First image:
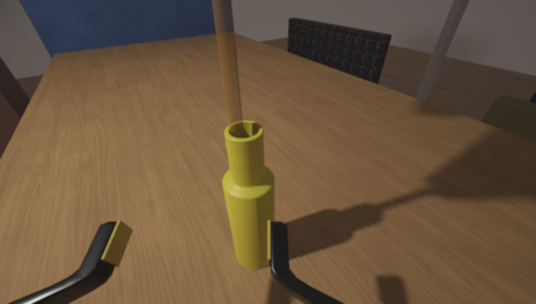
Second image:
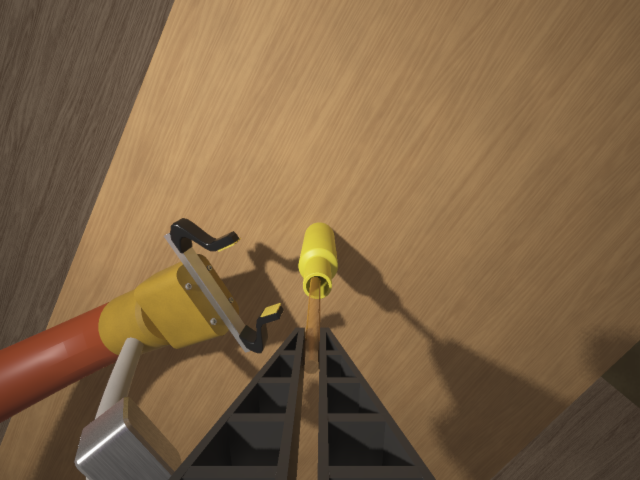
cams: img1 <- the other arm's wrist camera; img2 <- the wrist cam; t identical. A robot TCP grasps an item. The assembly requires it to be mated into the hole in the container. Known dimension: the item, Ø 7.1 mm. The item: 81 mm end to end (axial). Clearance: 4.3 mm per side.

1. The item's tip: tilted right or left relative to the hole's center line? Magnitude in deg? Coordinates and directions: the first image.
0°

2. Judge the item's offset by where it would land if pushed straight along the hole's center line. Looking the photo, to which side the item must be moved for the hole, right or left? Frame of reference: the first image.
Right

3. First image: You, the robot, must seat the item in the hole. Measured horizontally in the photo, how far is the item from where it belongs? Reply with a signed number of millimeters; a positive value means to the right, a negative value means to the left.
-4 mm

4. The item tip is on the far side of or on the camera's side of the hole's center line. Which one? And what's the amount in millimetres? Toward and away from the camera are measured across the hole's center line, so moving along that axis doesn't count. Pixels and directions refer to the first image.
Far side, 1 mm

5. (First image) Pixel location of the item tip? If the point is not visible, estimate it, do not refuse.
(236, 129)

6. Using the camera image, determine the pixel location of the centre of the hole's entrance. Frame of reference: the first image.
(243, 129)

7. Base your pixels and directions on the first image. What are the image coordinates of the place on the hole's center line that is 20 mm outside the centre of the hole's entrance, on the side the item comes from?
(240, 92)

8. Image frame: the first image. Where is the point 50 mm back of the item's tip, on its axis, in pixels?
(223, 15)

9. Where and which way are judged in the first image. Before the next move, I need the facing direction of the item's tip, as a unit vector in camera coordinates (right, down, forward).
[0.01, 0.80, 0.61]

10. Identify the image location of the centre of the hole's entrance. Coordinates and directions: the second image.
(317, 286)

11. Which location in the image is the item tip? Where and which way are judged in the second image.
(315, 281)

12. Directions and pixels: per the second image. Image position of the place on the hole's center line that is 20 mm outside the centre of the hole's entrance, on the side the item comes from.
(316, 301)

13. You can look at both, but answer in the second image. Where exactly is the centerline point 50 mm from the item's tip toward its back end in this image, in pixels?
(313, 324)

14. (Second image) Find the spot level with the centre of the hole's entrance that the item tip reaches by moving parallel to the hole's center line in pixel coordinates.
(315, 281)

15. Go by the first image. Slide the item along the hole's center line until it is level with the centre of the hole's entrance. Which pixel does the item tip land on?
(236, 129)
